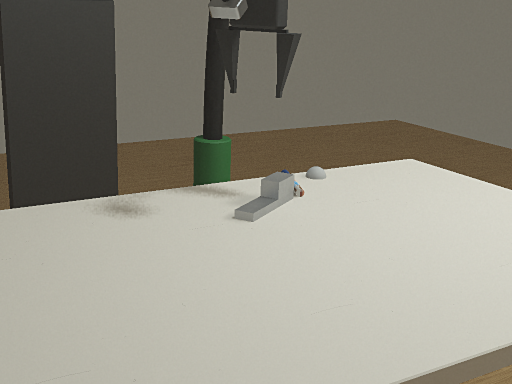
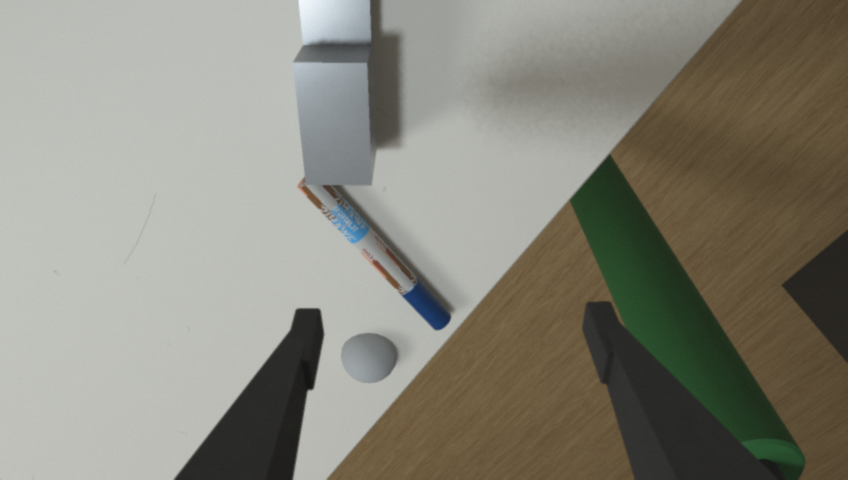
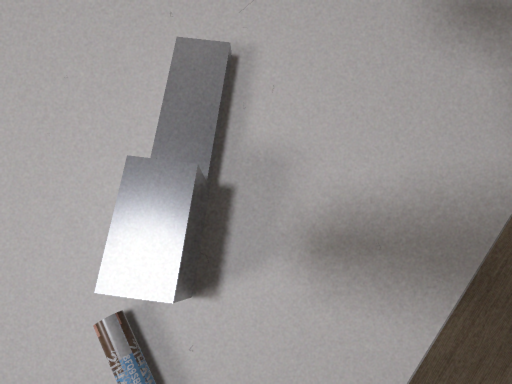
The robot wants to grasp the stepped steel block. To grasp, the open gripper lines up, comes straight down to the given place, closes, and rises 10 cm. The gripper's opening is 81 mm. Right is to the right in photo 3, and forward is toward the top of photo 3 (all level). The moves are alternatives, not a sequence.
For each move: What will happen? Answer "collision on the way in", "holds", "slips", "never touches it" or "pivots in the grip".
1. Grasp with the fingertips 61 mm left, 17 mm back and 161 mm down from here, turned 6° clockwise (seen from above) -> pivots in the grip
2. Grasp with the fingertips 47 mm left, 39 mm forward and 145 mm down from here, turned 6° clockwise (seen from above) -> holds
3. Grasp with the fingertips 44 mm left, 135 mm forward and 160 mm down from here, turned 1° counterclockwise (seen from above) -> never touches it
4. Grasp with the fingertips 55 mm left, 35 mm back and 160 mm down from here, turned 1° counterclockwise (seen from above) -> never touches it
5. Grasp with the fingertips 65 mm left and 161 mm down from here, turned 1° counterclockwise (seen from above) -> pivots in the grip
